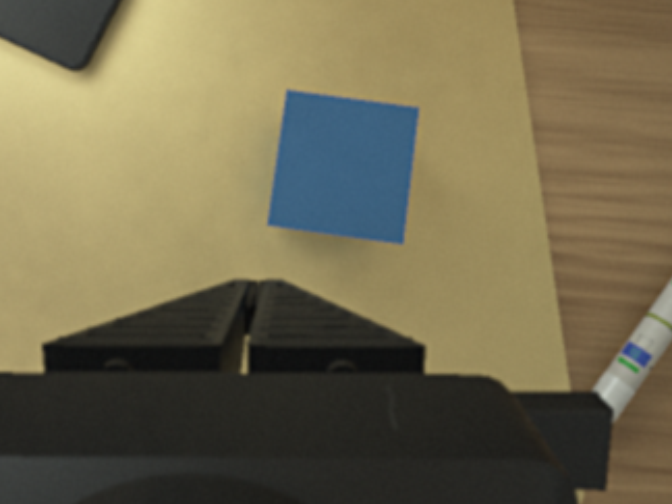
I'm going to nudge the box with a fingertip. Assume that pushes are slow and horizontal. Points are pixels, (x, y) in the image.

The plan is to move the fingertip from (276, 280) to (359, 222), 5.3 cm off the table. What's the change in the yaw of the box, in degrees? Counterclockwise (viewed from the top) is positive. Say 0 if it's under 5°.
16
